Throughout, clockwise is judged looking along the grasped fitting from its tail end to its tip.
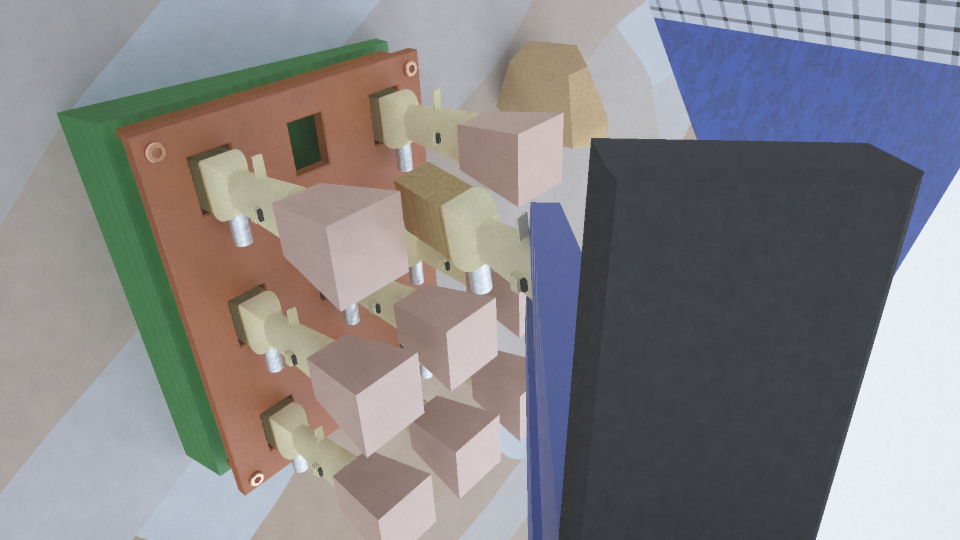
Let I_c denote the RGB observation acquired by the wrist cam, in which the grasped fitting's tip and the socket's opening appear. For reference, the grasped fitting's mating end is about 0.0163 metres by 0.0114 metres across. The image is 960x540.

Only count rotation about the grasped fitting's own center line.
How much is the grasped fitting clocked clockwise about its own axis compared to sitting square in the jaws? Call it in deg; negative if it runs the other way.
-16.4
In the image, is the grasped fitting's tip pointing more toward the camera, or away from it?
Away
